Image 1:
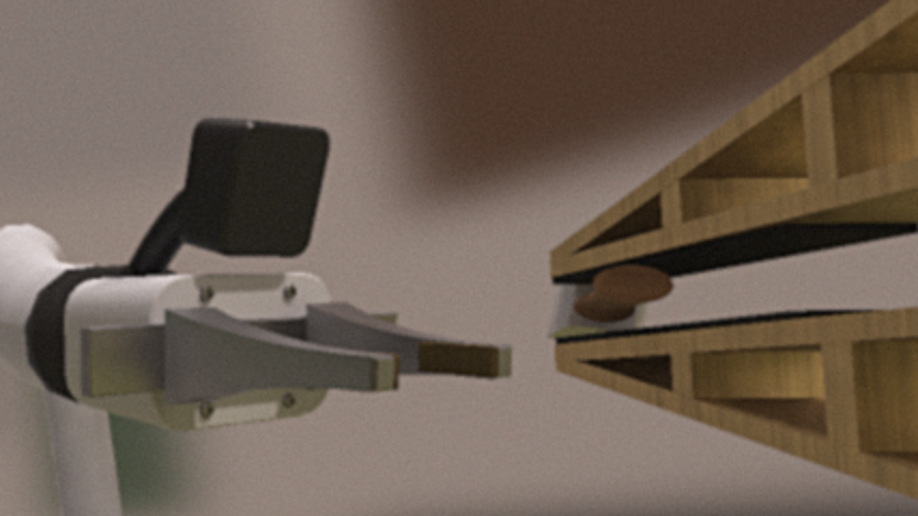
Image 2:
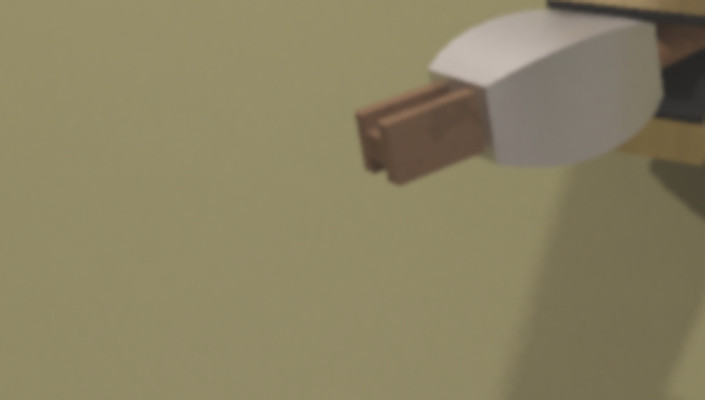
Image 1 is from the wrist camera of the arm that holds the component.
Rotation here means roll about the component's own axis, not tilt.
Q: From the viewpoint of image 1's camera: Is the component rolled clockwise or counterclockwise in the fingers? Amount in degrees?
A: Clockwise, 11°

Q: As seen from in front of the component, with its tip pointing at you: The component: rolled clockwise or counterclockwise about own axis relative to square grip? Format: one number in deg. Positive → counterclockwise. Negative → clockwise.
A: +11

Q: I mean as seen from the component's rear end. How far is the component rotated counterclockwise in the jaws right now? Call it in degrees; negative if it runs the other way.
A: -11

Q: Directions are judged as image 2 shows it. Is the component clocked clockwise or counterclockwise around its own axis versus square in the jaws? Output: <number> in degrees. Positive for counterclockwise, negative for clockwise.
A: +11

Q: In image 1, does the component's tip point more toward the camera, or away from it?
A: Away
